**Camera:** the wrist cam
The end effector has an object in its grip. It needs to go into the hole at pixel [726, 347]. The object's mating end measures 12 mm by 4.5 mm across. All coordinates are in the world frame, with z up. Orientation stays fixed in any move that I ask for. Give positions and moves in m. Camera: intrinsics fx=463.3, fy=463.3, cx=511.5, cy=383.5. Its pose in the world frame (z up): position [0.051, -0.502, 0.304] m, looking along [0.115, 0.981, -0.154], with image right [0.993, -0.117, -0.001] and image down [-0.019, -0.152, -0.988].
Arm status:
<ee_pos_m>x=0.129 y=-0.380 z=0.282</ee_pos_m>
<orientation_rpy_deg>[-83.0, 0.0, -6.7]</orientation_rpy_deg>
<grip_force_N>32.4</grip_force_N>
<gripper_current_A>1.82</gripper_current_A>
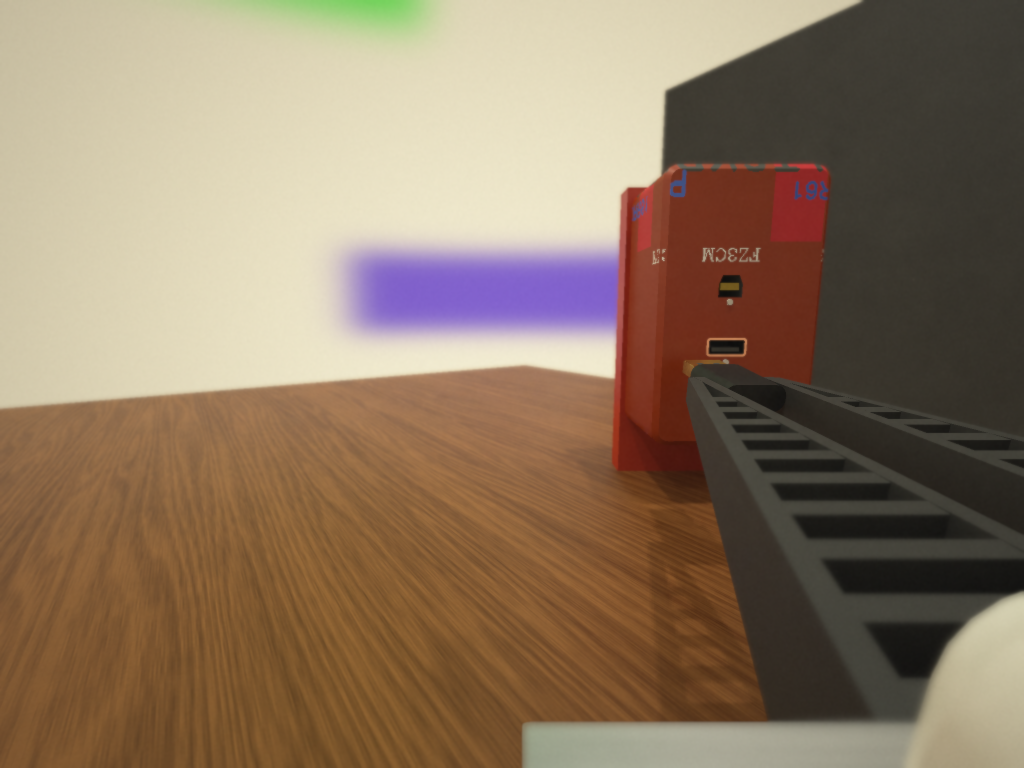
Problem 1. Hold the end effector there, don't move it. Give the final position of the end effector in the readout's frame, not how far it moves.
x=0.129 y=-0.380 z=0.282
